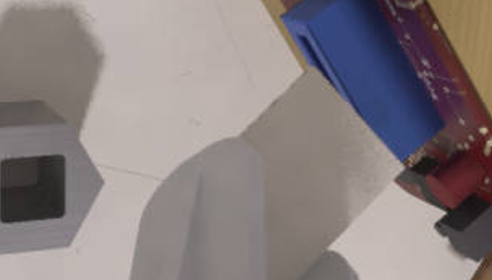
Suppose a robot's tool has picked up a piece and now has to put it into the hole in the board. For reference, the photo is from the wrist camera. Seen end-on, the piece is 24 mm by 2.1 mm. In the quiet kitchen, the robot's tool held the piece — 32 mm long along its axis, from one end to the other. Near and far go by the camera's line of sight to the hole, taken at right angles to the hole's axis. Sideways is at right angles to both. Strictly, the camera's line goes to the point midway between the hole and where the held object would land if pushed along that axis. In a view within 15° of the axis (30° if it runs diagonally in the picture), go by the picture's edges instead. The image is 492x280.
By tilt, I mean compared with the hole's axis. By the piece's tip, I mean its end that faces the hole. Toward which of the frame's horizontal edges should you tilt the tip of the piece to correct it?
Toward the bottom edge
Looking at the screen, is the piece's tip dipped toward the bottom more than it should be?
No
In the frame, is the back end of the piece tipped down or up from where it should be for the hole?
down
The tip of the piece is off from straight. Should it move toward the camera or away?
away
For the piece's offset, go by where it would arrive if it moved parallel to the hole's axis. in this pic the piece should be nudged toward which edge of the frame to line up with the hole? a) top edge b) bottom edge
a
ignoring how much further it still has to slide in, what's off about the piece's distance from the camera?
it's too close
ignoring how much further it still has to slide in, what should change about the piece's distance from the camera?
make it farther
